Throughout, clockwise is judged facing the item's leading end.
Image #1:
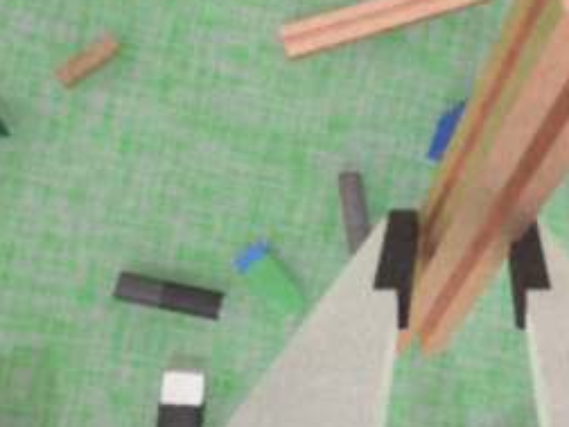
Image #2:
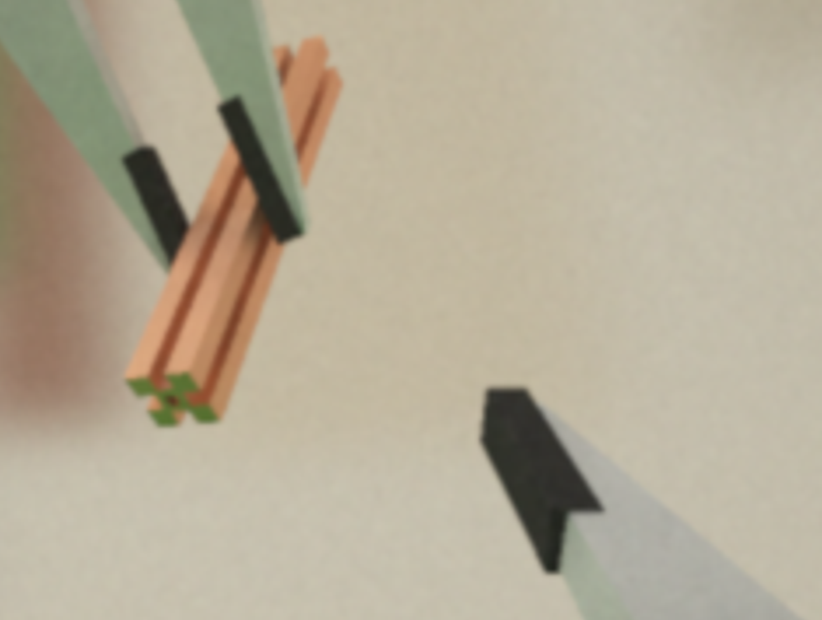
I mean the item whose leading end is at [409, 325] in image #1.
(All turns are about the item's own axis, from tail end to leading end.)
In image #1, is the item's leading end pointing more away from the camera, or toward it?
away
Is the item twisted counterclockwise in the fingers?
no
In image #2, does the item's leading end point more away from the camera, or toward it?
toward
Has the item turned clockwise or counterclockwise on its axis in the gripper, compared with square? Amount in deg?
clockwise, 6.2°
